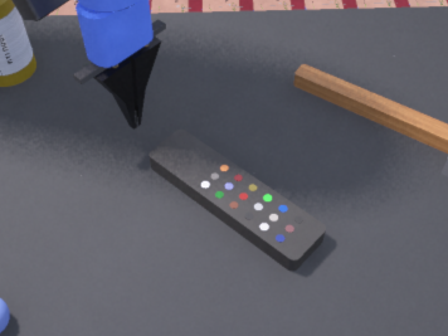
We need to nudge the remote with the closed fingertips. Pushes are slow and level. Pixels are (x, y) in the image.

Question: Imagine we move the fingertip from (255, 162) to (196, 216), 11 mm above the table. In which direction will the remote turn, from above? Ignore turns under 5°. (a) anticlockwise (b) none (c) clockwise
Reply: a
